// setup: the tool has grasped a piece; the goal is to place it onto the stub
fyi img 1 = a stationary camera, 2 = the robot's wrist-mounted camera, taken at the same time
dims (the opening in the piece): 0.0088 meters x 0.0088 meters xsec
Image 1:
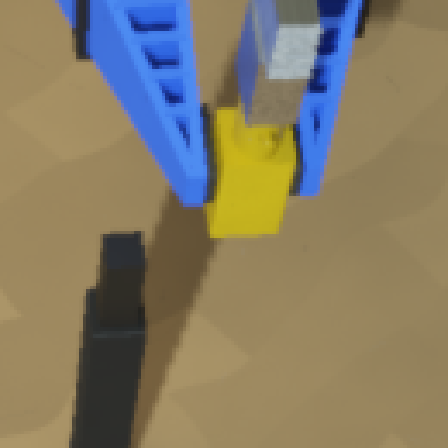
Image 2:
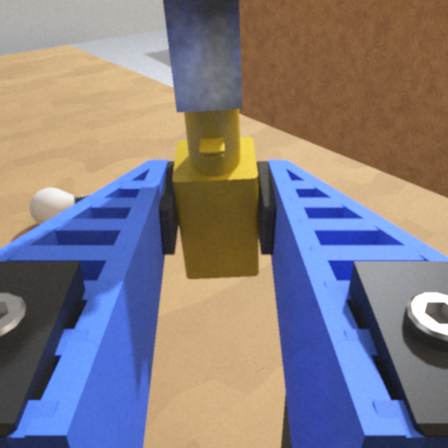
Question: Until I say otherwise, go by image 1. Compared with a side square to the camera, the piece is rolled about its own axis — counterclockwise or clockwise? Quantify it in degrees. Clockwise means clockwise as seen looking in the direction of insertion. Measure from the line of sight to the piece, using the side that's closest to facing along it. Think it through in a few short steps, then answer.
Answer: Across its lower end, its midline runs from (205, 210) to (274, 206)
Square to the camera, that would run from (205, 201) to (274, 215)
So it's rolled about 18° counterclockwise
=> counterclockwise, 18°

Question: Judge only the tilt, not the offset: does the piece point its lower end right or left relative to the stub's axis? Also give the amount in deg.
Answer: left, 1°

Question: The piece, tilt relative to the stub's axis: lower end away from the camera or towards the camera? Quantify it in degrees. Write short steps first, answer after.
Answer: Lower end at (240, 208)
50 mm back along its center line: (278, 39)
If it were straight, that would be at (270, 62)
The difference has a component of 24.8 px away from the camera
At about 4.67 px/mm, that's 24.8 / 4.67 = 5.3 mm
Its tail end leans asin(5.3 / 50) = 6° that way, so its lower end points towards the camera
=> towards, 6°

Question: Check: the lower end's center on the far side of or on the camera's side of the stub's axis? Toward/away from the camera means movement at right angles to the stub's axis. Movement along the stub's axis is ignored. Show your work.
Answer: Image 1: lower end at (240, 208), stub at (124, 250)
Image 2: lower end at (222, 253), stub at (326, 293)
Let g be the gap along the axis, d the offset away from image 1's camera, and s the offset to the right in image 1
s ≈ 21.5 mm
In image 1 it looks 10.8 mm out along the axis: 0.51 g + 0.86 d - 0.04 s = 10.8
In image 2 it looks 4.2 mm out along the axis: 0.76 g - 0.65 d - 0.02 s = 4.2
Solving: g = 11.7 mm, d = 6.6 mm
=> far side
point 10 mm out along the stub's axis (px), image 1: (127, 224)
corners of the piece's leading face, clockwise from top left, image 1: (200, 181), (269, 178), (279, 235), (209, 238)
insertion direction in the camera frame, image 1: [0.02, 0.36, 0.93]
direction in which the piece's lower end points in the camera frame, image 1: [-0.01, 0.46, 0.89]
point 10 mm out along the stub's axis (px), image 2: (331, 256)
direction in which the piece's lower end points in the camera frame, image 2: [0.06, 0.81, 0.59]
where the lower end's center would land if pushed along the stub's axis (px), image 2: (223, 297)
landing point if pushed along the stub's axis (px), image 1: (233, 238)
